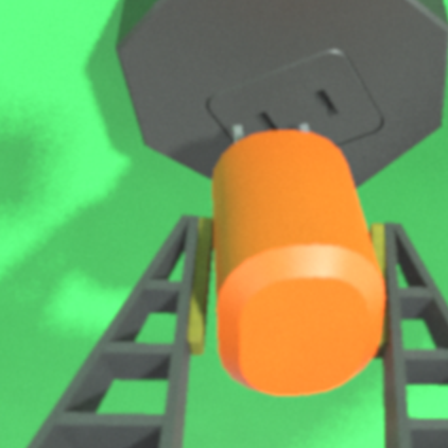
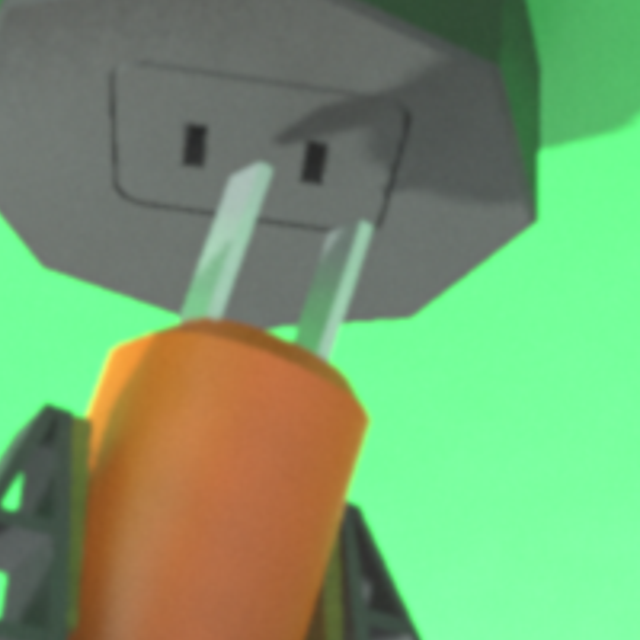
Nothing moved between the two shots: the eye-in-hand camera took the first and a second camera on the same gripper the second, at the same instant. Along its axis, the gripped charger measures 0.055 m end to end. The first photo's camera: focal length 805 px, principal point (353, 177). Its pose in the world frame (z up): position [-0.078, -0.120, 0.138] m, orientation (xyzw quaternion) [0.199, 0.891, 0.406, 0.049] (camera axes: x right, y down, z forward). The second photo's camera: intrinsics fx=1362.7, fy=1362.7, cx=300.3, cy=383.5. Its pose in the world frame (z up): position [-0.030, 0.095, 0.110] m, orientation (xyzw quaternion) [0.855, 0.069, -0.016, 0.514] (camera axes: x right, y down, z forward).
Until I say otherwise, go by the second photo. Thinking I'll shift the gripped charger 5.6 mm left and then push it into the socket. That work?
No. Tilt the gripped charger's back end 11 degrees right and 11 degrees to the near side, pivoting on its tip. Roll it 29 degrees counterclockwise, as seen from its back end. Then make that move, and guide it straight in.
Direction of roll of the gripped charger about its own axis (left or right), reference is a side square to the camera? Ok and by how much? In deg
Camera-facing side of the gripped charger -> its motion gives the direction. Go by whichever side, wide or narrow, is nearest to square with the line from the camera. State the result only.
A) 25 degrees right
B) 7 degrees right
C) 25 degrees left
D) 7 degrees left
A
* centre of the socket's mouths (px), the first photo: (296, 114)
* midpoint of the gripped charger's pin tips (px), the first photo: (270, 138)
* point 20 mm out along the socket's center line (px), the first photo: (299, 190)
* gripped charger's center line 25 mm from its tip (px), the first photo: (282, 212)
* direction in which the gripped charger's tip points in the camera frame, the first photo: [-0.17, -0.55, 0.82]
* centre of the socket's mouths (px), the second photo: (254, 154)
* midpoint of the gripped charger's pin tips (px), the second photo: (303, 198)
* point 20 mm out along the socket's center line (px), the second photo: (231, 318)
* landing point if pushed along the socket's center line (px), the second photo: (307, 164)
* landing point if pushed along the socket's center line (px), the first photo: (270, 122)
